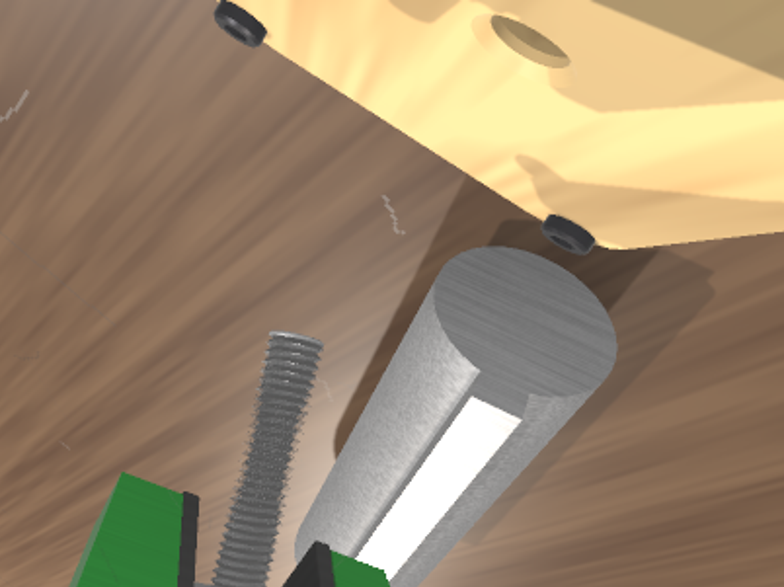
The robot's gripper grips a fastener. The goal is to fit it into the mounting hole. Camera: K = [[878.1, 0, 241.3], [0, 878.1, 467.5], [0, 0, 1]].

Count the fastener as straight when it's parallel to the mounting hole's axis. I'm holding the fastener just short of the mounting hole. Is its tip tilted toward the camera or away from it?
Away from the camera.

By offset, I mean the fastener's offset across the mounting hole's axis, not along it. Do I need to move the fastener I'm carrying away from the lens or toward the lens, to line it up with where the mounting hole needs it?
I need to move it toward the lens.

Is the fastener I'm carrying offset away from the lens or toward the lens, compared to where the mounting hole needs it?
It's offset away from the lens.

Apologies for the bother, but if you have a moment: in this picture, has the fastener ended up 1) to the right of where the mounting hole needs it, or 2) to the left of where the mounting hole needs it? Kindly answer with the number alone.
2

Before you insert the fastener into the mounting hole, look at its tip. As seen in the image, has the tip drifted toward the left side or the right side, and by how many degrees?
The left side, 18.3 degrees

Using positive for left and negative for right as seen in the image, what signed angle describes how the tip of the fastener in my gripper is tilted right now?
18.3°

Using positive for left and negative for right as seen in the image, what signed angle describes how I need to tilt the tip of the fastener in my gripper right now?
-18.3°
